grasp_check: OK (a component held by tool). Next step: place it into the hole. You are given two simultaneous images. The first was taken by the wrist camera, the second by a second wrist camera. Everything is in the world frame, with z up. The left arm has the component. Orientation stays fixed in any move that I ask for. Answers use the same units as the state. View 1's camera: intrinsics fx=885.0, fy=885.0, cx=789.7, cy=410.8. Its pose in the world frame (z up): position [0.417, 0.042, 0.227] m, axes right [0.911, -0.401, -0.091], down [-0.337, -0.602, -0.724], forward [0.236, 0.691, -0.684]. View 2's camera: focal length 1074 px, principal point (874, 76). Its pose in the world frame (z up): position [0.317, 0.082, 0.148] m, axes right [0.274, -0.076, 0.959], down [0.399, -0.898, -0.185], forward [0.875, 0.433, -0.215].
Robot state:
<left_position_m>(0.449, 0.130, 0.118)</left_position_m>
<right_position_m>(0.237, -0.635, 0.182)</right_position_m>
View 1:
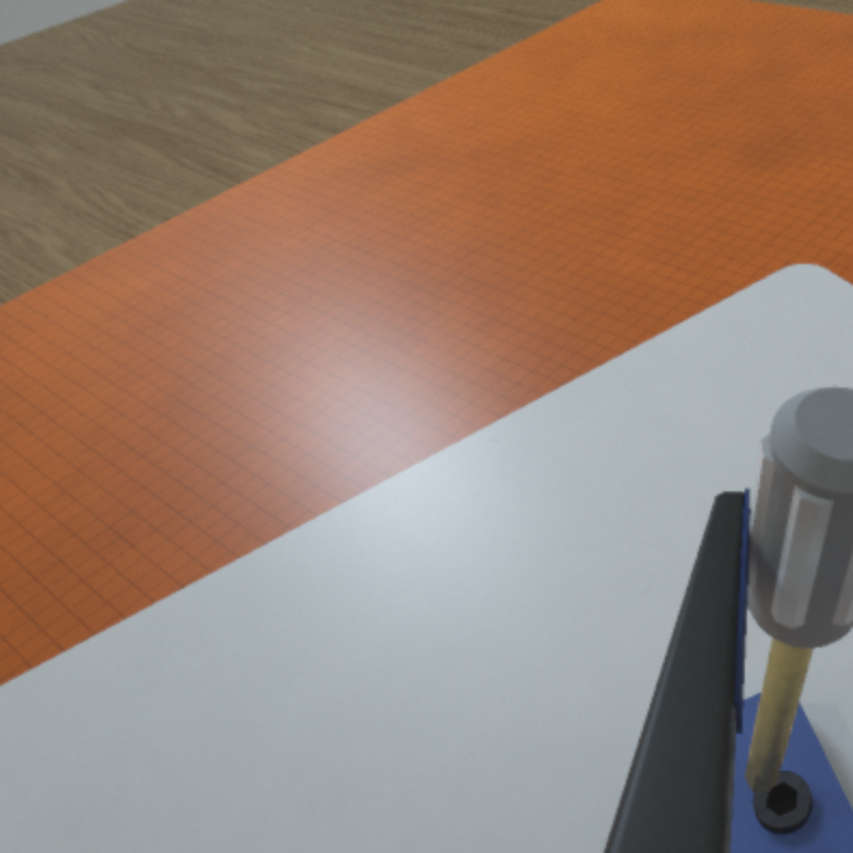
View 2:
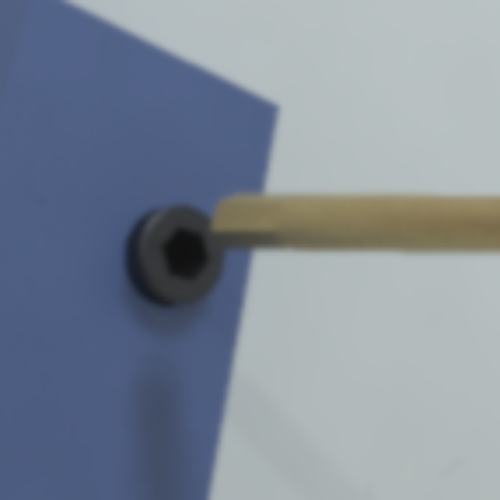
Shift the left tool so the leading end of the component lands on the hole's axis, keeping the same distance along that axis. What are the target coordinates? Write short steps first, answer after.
Now at (0.449, 0.130, 0.118)
Move by (0.003, -0.002, 0.000)
x: 0.449 + 0.003 = 0.452
y: 0.130 - 0.002 = 0.128
z: 0.118 + 0.000 = 0.118
Final answer: (0.452, 0.128, 0.118)
